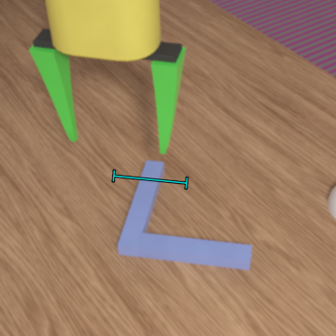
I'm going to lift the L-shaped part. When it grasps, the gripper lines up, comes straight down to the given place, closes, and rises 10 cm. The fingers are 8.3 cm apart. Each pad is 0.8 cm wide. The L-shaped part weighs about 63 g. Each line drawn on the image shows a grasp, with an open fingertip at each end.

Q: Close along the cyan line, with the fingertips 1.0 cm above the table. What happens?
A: It's held firmly, and lifts cleanly.
